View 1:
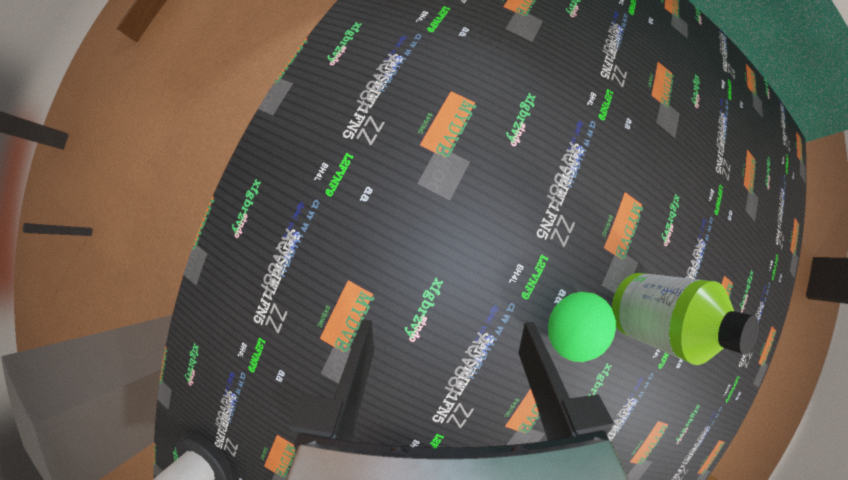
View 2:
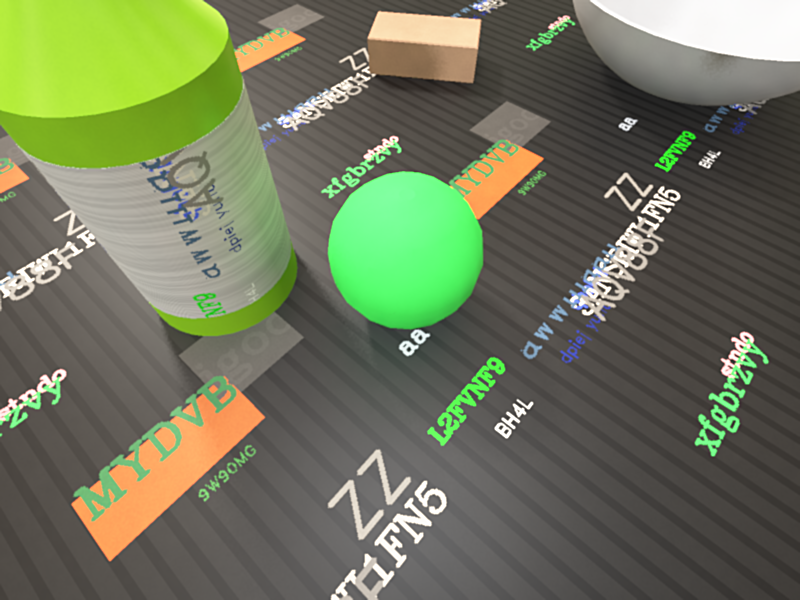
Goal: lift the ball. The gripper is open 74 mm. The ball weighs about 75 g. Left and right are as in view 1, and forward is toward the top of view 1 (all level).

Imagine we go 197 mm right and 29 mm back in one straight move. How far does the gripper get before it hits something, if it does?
About 158 mm
